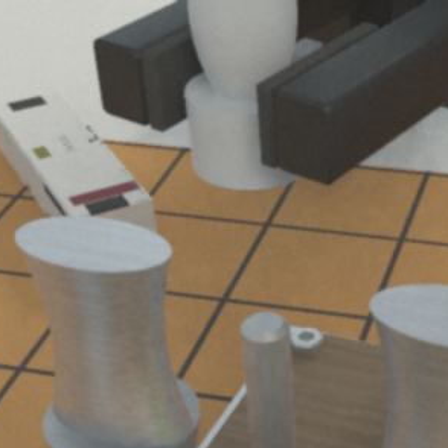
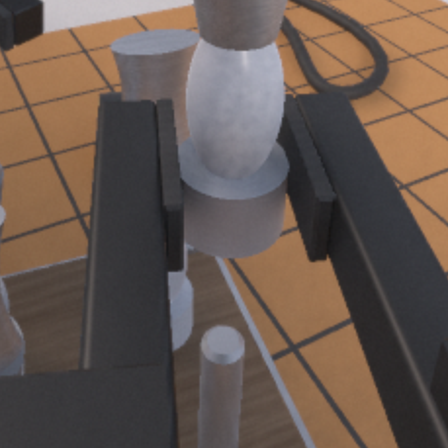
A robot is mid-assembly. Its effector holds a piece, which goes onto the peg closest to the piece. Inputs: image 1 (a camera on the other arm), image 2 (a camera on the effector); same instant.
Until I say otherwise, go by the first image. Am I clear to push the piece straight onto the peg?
Yes. It's lined up and straight, so push it straight on.
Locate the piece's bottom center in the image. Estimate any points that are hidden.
[253, 162]
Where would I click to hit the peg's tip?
[264, 322]
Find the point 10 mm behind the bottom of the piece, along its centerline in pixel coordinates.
[248, 91]
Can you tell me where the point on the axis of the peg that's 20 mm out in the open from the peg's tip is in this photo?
[256, 201]
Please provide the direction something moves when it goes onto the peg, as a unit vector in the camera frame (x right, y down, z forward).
[0.03, 0.79, 0.62]
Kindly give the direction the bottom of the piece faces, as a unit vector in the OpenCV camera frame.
[0.03, 0.79, 0.62]
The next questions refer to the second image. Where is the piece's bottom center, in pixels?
[229, 218]
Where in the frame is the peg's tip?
[223, 340]
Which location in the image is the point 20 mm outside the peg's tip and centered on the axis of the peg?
[227, 248]
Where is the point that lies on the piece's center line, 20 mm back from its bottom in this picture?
[234, 103]
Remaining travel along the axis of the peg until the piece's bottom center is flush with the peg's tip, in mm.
26.0 mm
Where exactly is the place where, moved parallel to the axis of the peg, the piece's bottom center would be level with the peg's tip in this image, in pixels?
[223, 340]
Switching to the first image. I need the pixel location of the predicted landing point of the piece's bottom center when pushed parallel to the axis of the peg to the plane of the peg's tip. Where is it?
[264, 322]
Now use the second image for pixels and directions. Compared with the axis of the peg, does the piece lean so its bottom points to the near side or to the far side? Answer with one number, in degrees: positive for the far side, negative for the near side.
0
